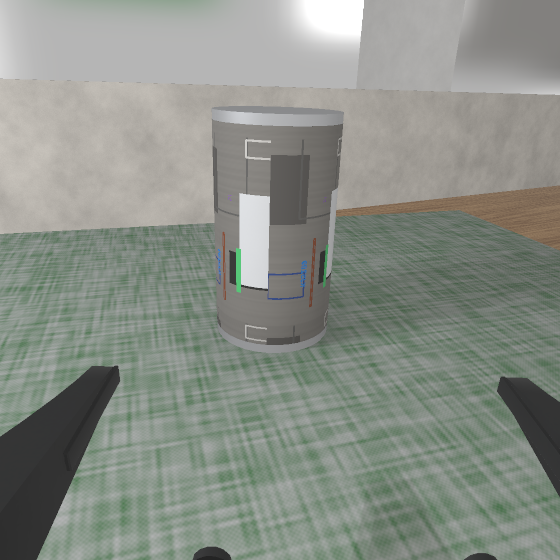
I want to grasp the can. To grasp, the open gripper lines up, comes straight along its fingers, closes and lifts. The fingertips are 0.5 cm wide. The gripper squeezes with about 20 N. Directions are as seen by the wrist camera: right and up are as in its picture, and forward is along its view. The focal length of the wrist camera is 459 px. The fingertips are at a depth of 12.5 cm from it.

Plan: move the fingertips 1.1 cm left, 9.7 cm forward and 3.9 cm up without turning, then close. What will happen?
The fingers miss it, and close on air.

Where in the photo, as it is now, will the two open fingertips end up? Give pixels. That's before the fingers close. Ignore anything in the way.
(167, 251) and (380, 257)
